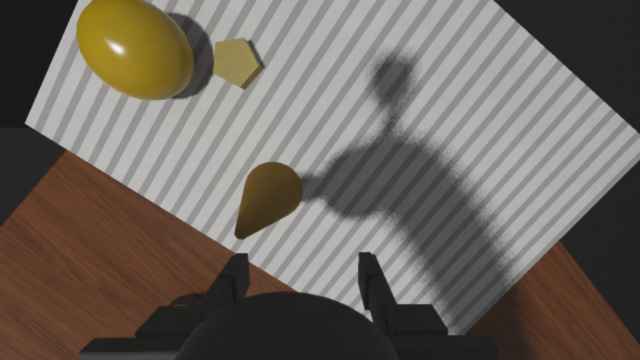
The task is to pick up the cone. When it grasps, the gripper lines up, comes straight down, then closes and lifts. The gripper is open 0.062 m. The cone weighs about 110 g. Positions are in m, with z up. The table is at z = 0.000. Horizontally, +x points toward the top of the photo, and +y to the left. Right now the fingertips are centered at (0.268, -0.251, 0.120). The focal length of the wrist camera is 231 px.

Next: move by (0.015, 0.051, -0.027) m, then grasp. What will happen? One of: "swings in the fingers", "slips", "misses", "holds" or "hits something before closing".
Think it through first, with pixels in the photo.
Open fingertips: (184, 224) and (276, 223)
Their height above the table: 0.092 m
Way in: clear.
The fingers overlap it by 0.013 m from their tips.
Width at the pads: 0.016 m
Once gripped, the pads press on it about 15° from head-on.
Weight: about 110 g
Center of mass: (267, 198), 0.000 m horizontally from the middle of where it's gripped
The pads can hold that.
Answer: holds
